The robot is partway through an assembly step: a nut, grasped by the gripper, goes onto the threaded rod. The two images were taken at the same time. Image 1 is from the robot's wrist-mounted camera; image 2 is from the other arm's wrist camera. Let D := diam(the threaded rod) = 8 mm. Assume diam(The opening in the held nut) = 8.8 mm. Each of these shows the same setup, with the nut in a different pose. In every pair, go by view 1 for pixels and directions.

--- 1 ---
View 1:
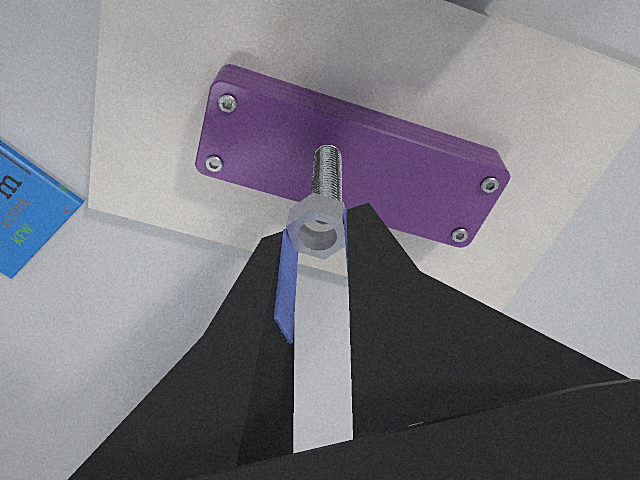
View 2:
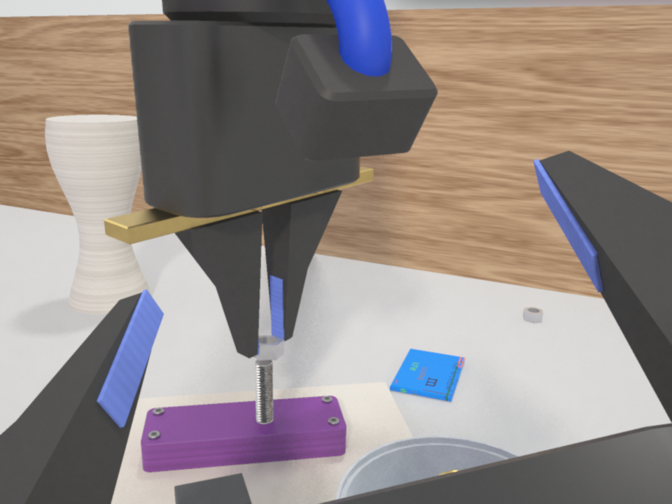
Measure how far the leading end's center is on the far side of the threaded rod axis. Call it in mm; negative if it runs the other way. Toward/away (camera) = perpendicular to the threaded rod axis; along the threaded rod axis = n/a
-1
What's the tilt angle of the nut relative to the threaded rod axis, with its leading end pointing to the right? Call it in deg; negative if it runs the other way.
3
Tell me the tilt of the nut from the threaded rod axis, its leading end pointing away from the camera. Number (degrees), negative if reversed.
-4
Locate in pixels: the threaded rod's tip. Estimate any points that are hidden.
(325, 212)
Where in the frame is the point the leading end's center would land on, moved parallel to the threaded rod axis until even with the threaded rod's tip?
(320, 210)

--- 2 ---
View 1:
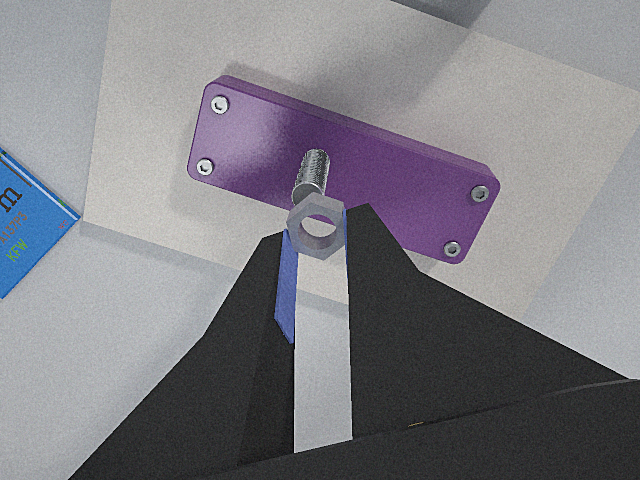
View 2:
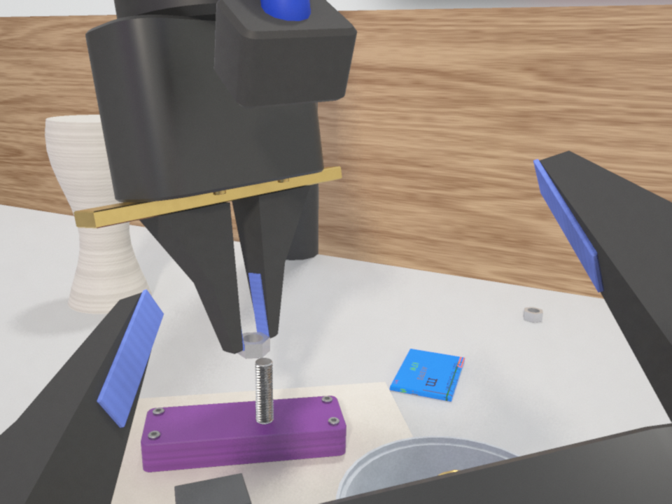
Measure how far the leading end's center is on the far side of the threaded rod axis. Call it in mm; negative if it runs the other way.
4
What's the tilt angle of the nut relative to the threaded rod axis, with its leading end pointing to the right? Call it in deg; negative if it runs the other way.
0
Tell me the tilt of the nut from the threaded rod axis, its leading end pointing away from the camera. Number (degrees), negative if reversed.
-1
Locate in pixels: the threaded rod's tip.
(307, 197)
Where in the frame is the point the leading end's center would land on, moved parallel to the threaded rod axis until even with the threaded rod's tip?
(320, 215)

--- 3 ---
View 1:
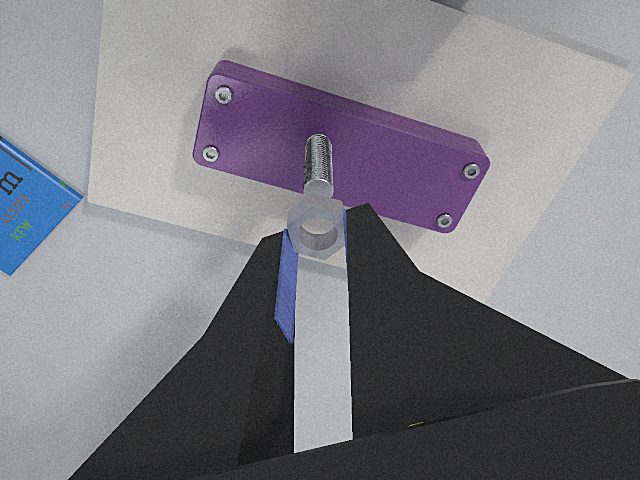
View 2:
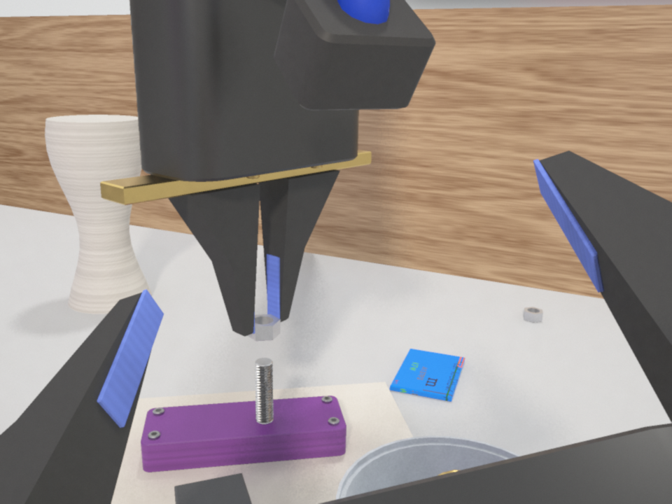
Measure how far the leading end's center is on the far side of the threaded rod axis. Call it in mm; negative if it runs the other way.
0
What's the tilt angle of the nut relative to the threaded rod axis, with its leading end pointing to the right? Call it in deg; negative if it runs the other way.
0
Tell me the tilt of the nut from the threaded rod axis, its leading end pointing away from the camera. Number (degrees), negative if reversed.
0
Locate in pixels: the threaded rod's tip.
(318, 192)
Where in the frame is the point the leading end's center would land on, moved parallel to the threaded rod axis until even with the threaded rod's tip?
(318, 192)

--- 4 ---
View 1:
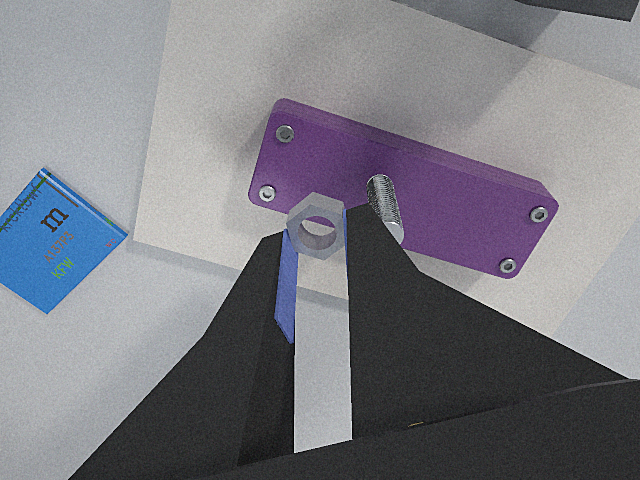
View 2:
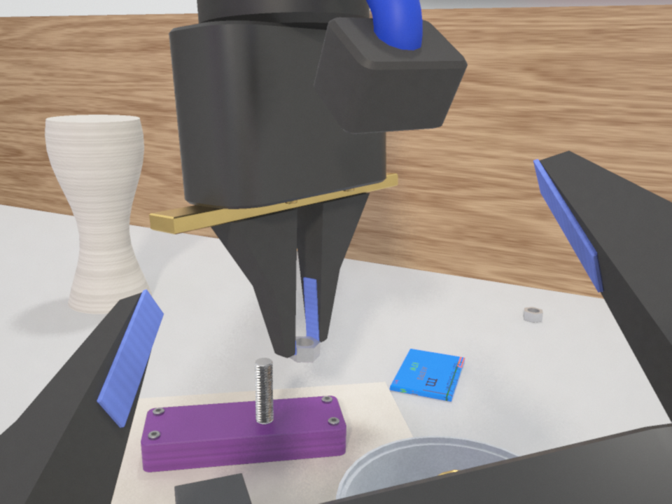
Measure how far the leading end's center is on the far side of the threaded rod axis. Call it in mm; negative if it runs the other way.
-7
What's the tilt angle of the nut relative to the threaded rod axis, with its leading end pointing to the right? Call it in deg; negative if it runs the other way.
3
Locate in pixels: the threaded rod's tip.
(388, 236)
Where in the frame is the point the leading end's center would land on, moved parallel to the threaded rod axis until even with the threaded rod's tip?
(319, 216)

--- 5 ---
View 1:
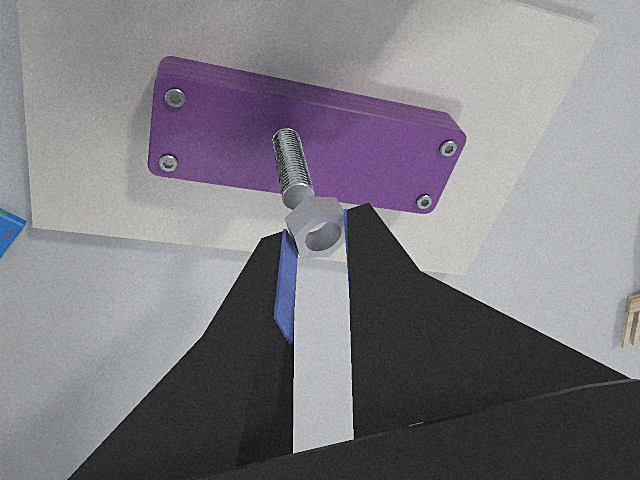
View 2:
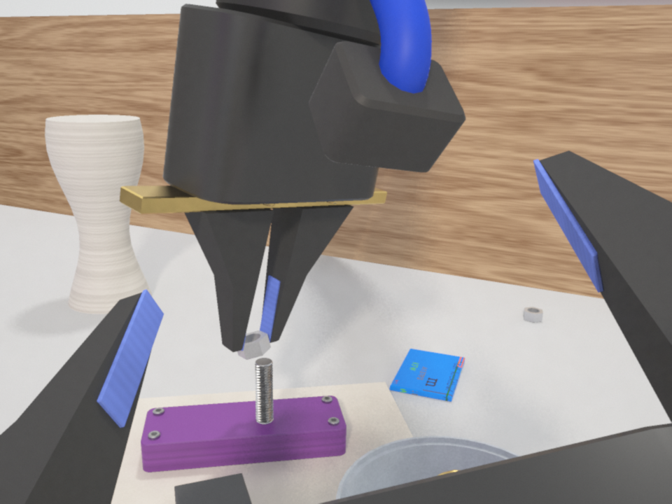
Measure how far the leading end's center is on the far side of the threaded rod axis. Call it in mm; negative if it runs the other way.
4
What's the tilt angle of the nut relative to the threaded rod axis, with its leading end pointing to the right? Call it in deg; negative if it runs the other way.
-12
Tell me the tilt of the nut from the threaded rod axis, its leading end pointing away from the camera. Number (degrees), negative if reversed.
-8
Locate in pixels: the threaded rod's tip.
(298, 197)
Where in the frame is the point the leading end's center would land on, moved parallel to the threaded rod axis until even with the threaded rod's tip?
(310, 209)

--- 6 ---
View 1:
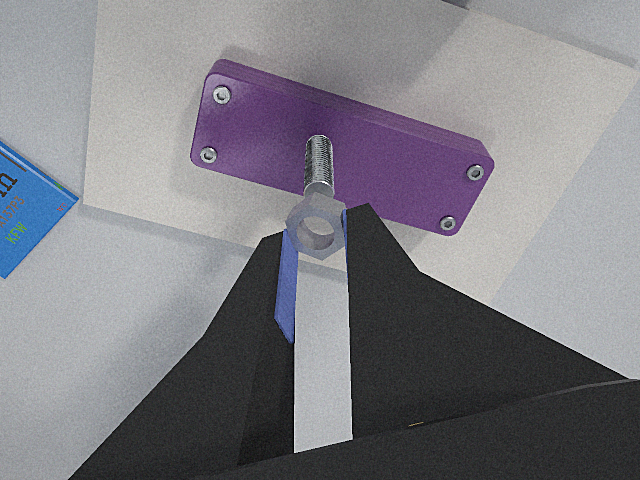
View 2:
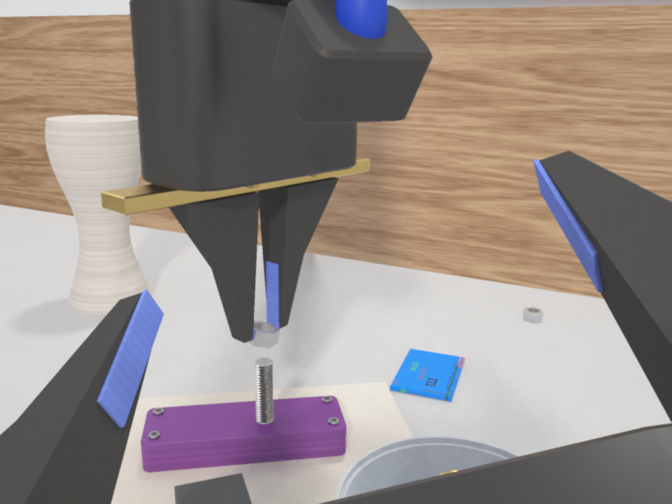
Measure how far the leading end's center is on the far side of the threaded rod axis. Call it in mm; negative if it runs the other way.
1
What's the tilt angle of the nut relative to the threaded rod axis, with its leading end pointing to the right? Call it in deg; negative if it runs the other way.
12
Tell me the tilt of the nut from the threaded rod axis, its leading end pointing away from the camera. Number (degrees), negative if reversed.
2
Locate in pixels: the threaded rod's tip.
(318, 194)
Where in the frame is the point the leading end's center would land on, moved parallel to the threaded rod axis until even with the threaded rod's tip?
(321, 199)
